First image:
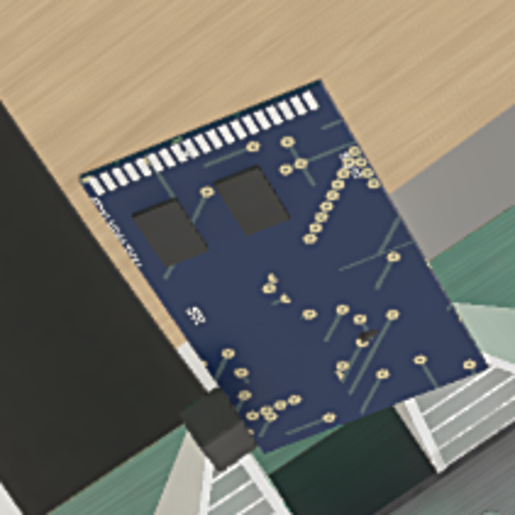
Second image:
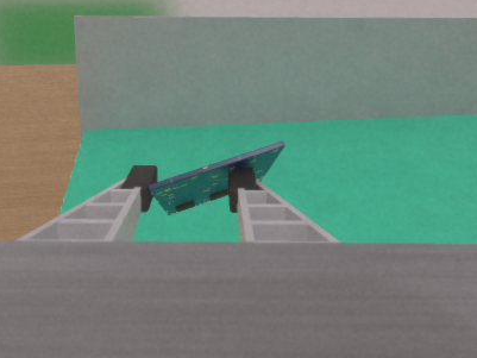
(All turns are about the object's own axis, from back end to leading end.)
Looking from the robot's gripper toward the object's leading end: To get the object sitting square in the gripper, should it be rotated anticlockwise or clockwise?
Clockwise
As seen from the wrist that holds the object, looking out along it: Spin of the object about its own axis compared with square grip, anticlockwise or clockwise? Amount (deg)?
Anticlockwise, 19.0°
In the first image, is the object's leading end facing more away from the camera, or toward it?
Toward
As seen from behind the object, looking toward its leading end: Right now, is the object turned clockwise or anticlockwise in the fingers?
Anticlockwise
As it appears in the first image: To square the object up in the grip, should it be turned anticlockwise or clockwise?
Anticlockwise
